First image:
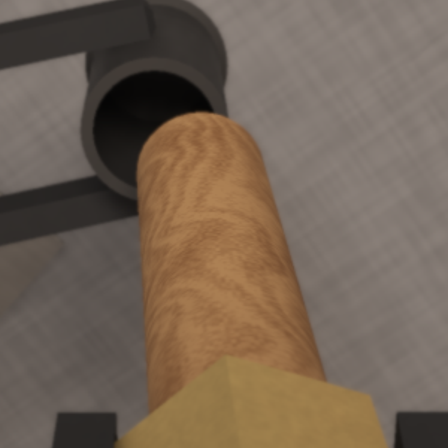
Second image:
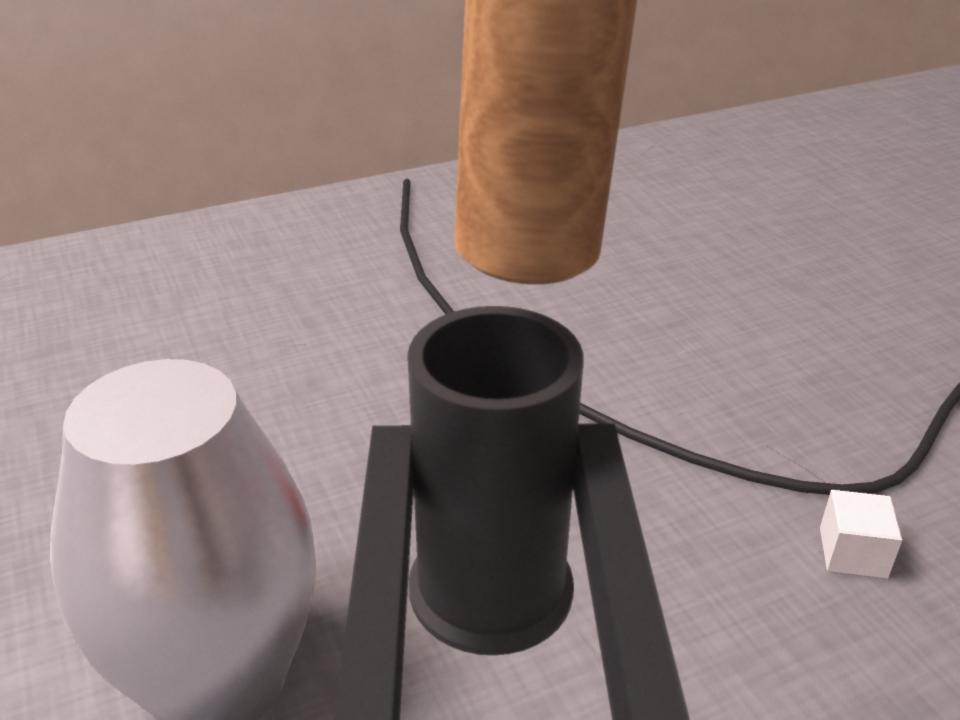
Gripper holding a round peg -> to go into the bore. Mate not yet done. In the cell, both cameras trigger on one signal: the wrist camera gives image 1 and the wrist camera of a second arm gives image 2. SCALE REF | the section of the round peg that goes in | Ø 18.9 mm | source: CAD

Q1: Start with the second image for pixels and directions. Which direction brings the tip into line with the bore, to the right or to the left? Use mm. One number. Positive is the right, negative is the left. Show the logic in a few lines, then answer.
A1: Tip at [526, 252], bore at [495, 353]
Gap along the axis ≈ 11.8 mm
Pushed straight in, it lands at [523, 327]
Its miss has a component of 27.2 px to the right
Scale that way ≈ 7.44 px/mm
Offset = 27.2 / 7.44 = 3.7 mm
So: -3.7
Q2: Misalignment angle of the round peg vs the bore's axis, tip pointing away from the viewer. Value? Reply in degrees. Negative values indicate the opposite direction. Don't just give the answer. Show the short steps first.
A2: If it were straight, the round peg would be seen about 60° from end-on
It's seen about 62° from end-on
Its tail end leans 62 - 60 = 2° away from the viewer, so its tip points toward the viewer
So: -2
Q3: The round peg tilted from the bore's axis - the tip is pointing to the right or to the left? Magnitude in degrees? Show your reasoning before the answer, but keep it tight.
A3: Tip at [526, 252]
30 mm back along its center line: [549, 16]
If it were straight, that would be at [535, 17]
The difference has a component of 13.5 px to the right
At about 8.94 px/mm, that's 13.5 / 8.94 = 1.5 mm
Its tail end leans asin(1.5 / 30) = 3° that way, so its tip points to the left
So: Left, 3°
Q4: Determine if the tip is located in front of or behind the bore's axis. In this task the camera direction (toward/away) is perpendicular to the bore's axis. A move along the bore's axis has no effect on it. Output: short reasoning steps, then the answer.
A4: The second image: tip at [526, 252], bore at [495, 353]
The first image: tip at [200, 171], bore at [155, 131]
Let g be the gap along the axis, d the offset away from the second image's camera, and s the offset to the right in the second image
s ≈ 3.7 mm
In the second image it looks 13.3 mm out along the axis: 0.81 g + 0.58 d - 0.01 s = 13.3
In the first image it looks 6.8 mm across the axis (right is positive): 0.99 d + 0.16 s = 6.8
Solving: g = 12.0 mm, d = 6.3 mm
So: Behind
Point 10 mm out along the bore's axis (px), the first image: [154, 149]
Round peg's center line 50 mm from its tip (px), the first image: [224, 315]
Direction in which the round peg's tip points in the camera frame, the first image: [-0.10, -0.42, 0.90]
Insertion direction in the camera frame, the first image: [-0.07, -0.38, 0.92]
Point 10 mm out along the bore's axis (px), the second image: [496, 289]
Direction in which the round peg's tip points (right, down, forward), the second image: [-0.06, 0.82, 0.57]
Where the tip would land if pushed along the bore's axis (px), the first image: [198, 149]
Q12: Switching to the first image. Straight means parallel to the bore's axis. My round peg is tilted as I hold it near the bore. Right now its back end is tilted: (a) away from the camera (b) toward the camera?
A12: a
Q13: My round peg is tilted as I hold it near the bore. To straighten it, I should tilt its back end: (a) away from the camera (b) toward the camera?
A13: b
